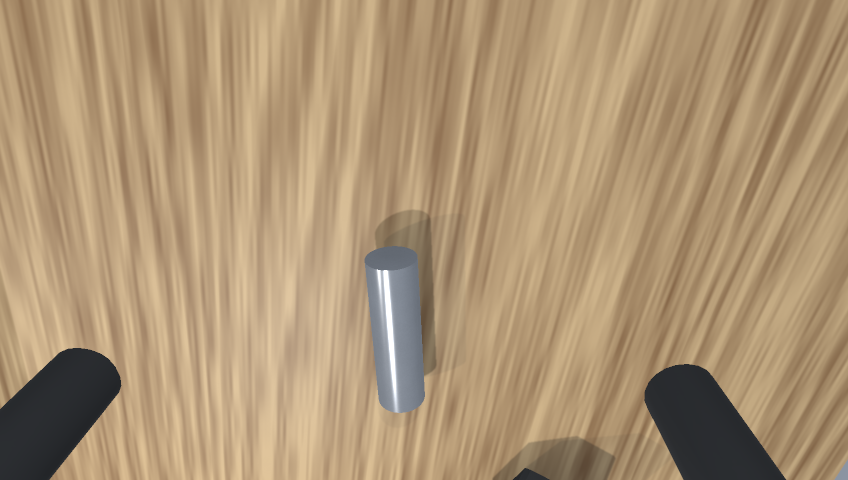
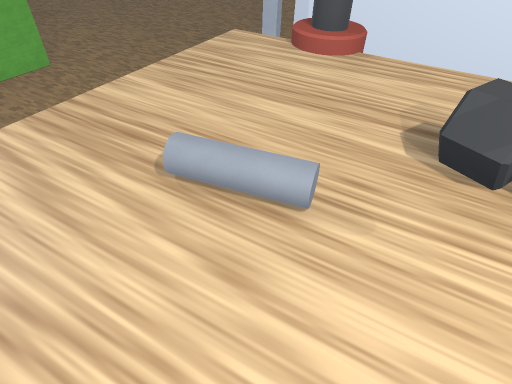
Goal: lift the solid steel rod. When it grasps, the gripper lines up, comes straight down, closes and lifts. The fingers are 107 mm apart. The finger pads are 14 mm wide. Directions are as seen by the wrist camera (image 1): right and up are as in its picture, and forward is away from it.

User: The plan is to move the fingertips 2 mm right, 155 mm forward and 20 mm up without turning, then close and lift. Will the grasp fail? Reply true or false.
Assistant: false

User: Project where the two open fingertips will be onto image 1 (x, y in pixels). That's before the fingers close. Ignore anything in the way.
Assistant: (304, 255) and (516, 260)

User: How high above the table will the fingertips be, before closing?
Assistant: 4 mm
